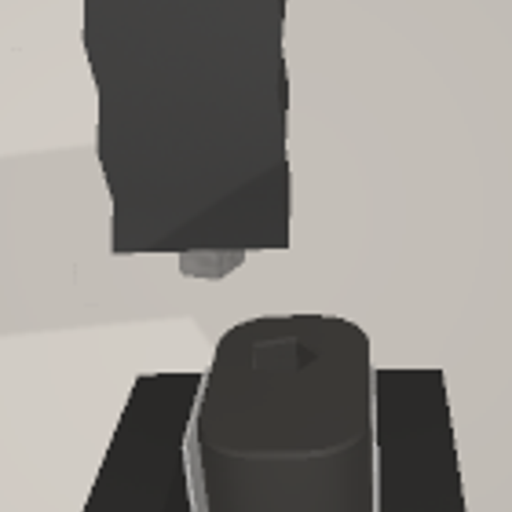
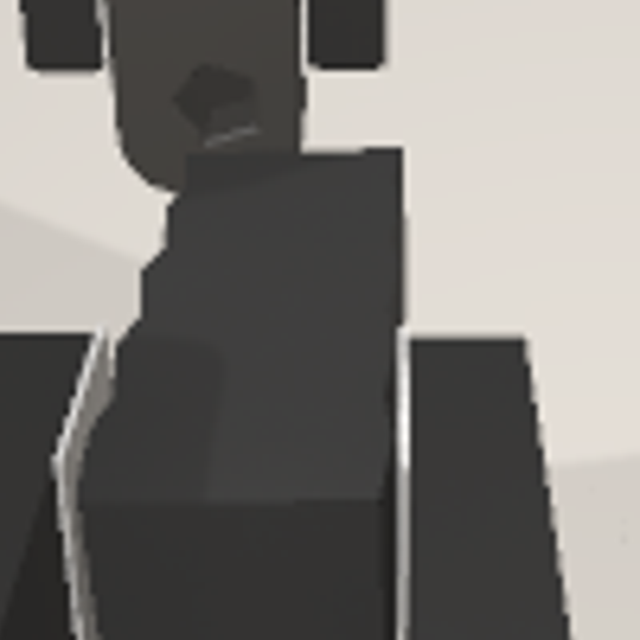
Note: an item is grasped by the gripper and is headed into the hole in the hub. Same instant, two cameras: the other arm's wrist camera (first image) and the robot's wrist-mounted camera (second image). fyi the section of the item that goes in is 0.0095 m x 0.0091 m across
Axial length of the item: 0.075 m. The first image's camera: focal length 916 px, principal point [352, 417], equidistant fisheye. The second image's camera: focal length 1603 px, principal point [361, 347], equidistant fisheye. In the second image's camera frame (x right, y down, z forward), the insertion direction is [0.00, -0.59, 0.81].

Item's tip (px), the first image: [210, 264]
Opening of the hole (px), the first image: [282, 354]
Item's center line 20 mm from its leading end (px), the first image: [200, 137]
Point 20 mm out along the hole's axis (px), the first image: [274, 223]
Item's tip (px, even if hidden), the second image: [303, 207]
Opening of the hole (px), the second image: [217, 105]
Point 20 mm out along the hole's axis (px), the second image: [202, 191]
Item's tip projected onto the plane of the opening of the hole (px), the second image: [306, 159]
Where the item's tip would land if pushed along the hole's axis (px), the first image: [217, 331]
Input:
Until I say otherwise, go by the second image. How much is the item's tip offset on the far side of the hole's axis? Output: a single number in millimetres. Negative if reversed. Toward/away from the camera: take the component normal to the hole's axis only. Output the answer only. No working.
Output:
6.0
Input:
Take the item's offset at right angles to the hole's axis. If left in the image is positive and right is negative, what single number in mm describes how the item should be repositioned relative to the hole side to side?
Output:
+11.3 mm
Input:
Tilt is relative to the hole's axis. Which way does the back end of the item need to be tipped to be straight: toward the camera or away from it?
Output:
The back end needs to be tipped away from the camera.
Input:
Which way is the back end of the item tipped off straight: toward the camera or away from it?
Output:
The back end is tipped toward the camera.
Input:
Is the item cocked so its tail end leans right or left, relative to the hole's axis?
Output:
Left
